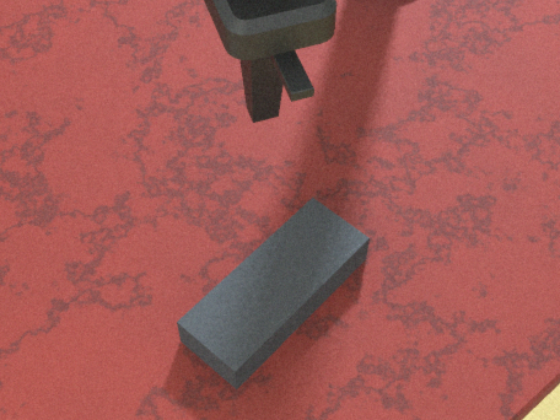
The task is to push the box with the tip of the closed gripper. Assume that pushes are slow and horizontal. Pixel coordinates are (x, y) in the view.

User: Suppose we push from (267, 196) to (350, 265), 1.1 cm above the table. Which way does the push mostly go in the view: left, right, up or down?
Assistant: right

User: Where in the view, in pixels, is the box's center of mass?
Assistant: (276, 288)

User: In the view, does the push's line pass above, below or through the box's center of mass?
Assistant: Above it

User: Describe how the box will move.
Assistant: It slides, and turns clockwise by about 40° (seen from above).
